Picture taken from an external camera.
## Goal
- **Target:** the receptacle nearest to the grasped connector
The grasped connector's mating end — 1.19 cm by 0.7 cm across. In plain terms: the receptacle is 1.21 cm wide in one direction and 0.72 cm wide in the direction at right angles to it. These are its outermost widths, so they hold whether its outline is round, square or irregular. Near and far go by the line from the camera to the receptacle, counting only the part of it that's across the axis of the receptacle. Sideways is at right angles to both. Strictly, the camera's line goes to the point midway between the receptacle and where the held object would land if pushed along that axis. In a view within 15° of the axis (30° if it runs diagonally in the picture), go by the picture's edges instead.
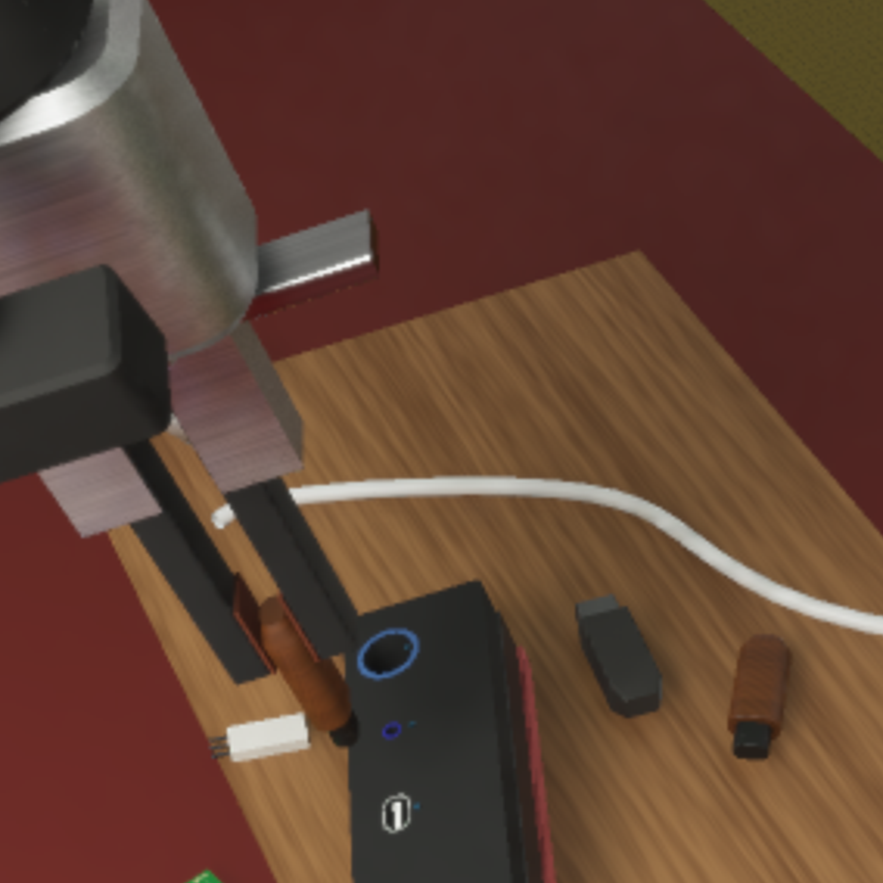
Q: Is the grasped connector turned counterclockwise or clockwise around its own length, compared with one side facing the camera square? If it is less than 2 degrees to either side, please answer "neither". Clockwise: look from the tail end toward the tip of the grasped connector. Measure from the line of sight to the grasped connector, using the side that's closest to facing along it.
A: Clockwise

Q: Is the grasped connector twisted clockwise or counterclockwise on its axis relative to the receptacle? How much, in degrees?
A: 0 degrees

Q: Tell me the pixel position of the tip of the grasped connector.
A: (347, 732)

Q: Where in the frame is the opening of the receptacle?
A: (396, 813)

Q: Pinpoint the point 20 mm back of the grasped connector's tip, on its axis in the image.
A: (318, 685)

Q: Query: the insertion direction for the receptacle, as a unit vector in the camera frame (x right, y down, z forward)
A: [0.28, 0.58, 0.76]

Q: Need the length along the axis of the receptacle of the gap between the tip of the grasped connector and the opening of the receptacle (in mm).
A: 37.0

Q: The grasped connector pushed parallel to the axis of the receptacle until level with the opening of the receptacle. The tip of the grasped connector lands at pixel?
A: (396, 813)
